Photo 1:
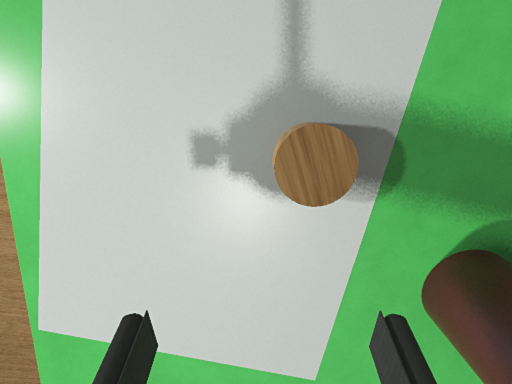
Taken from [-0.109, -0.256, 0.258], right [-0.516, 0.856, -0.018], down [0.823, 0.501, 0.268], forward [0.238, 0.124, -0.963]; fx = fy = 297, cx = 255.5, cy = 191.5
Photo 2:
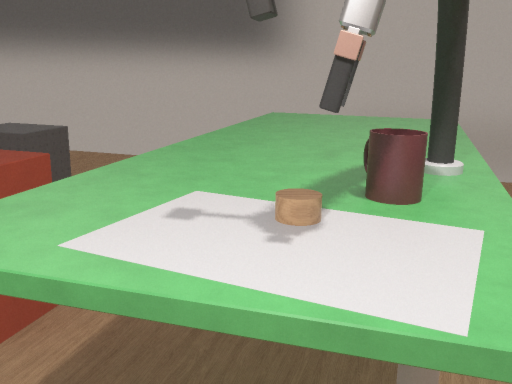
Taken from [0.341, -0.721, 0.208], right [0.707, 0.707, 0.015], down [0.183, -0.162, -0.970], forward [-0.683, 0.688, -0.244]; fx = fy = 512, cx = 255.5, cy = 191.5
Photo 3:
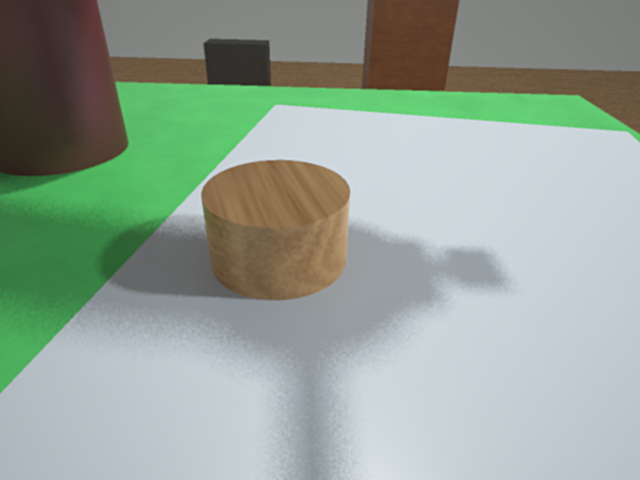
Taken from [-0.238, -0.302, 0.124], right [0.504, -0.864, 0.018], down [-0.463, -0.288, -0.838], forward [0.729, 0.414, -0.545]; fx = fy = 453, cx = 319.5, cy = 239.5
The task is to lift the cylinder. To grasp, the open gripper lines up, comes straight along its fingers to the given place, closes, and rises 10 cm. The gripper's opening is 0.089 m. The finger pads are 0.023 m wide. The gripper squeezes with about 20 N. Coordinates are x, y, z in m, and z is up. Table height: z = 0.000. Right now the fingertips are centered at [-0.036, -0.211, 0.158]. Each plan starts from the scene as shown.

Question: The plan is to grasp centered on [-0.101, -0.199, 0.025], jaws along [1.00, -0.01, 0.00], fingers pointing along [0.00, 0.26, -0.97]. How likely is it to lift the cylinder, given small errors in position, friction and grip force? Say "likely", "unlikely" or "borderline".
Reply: likely

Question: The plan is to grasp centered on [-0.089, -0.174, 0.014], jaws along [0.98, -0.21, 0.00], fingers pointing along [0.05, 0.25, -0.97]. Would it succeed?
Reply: Yes

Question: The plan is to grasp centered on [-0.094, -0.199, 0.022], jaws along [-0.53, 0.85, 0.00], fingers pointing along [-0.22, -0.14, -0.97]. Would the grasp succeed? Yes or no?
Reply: Yes

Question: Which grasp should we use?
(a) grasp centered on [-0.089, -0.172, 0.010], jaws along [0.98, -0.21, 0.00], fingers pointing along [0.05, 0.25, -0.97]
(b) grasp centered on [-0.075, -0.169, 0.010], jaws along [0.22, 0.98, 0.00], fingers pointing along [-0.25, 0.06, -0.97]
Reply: (a)

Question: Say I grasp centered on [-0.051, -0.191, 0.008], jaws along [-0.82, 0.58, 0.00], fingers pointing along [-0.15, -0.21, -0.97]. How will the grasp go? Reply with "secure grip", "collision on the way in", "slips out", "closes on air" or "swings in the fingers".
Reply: collision on the way in

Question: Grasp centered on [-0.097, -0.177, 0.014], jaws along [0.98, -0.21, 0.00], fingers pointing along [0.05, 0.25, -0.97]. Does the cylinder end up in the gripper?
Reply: Yes

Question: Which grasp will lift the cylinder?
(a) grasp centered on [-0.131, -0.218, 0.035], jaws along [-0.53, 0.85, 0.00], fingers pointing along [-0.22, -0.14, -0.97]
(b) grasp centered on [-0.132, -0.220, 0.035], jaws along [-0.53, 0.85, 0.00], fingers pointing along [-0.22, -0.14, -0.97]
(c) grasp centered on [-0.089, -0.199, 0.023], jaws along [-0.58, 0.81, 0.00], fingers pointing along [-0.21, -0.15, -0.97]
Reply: (c)
